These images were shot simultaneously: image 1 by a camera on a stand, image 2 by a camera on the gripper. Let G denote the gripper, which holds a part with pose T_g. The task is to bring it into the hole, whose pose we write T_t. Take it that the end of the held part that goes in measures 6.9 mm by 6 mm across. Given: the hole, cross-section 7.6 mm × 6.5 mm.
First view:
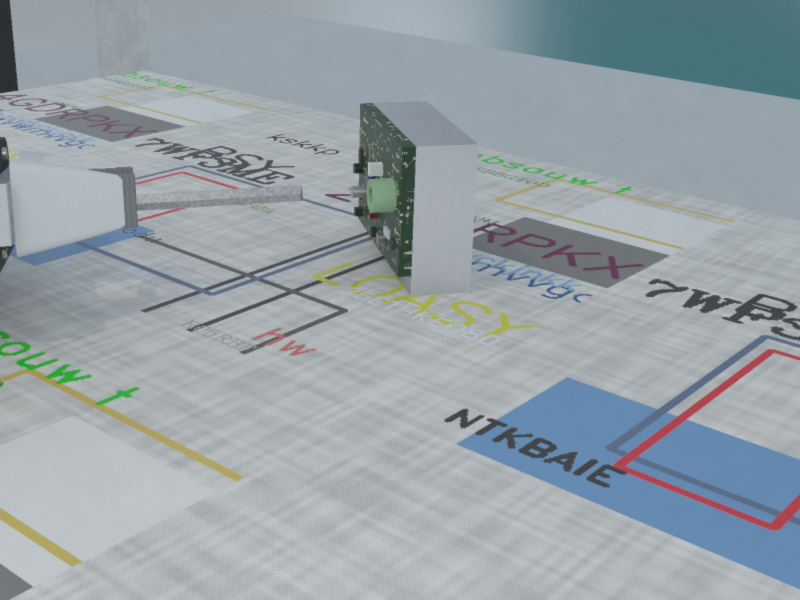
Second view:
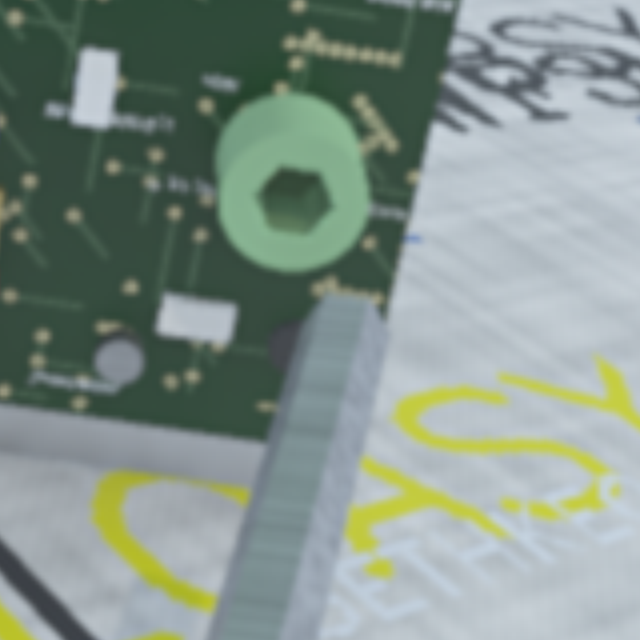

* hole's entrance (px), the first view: (370, 195)
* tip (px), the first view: (302, 192)
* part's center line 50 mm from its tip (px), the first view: (176, 200)
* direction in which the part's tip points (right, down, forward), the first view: [1.00, -0.06, 0.00]
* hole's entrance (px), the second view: (294, 202)
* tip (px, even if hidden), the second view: (347, 326)
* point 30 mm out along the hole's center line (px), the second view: (320, 367)
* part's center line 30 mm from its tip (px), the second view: (282, 564)
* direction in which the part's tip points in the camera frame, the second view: [0.22, -0.35, 0.91]
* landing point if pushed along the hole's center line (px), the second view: (319, 176)
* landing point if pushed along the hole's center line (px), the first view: (371, 190)
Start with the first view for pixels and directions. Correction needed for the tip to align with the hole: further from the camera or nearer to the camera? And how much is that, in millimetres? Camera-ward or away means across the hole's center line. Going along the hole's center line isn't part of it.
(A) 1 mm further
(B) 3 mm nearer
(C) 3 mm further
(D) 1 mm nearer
C
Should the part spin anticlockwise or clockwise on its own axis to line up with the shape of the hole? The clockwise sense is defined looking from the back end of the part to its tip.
clockwise
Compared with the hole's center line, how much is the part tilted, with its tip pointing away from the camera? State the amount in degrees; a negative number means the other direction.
-13.6
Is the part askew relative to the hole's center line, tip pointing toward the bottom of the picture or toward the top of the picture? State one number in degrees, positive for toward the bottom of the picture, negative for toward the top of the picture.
-1.0
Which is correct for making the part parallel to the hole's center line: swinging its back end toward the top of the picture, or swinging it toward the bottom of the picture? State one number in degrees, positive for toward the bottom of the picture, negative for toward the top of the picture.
-1.0
